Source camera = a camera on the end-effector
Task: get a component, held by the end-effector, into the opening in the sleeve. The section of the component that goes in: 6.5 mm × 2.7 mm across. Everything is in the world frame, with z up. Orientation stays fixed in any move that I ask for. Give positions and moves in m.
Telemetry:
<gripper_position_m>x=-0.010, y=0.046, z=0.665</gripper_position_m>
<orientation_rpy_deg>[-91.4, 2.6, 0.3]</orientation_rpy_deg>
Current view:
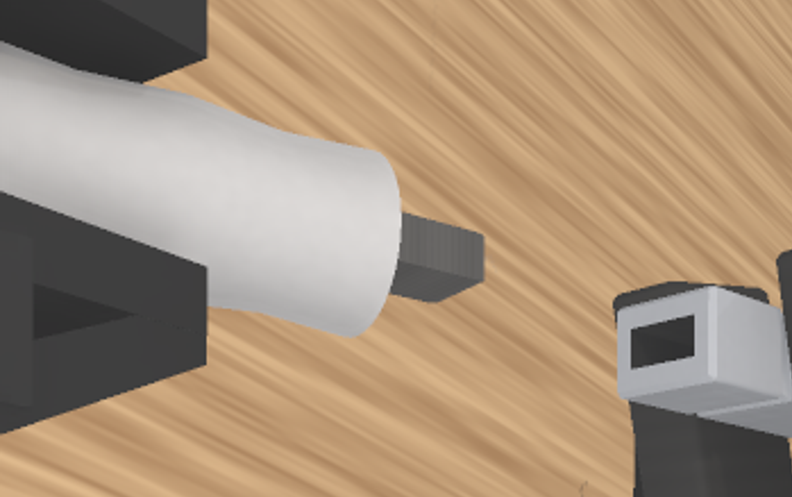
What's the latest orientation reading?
[-91.4, 2.6, 0.3]
